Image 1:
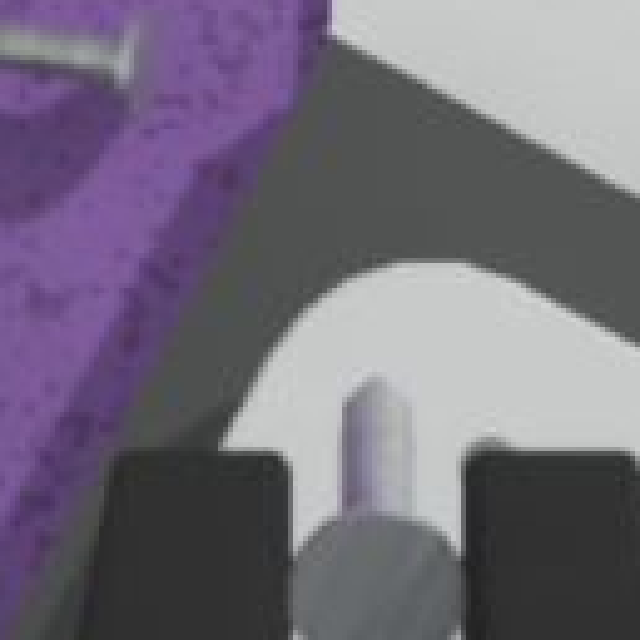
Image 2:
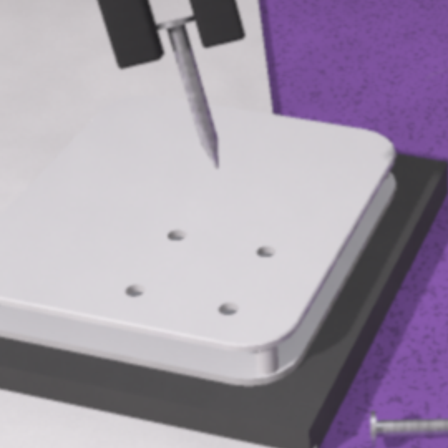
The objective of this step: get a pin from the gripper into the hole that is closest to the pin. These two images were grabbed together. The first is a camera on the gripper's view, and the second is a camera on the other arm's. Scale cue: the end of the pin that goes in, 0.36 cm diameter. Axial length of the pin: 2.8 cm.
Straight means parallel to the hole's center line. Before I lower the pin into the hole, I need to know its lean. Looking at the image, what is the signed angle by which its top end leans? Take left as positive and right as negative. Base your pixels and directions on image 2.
9.4°

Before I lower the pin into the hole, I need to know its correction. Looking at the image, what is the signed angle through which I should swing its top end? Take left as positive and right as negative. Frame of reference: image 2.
-9.4°

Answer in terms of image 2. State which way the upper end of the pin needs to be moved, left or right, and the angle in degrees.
Right, 9.4 degrees

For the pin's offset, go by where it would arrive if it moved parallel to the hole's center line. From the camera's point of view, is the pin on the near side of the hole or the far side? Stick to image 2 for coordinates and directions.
The near side.

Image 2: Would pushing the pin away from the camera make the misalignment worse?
No

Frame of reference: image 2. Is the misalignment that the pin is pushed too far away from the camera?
No

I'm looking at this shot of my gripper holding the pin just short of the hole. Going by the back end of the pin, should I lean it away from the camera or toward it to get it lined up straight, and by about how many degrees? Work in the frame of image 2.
Toward the camera, 23.9°

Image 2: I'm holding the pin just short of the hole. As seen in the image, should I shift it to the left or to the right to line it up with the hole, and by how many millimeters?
To the left, 1.3 mm

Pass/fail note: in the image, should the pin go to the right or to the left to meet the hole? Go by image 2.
To the left
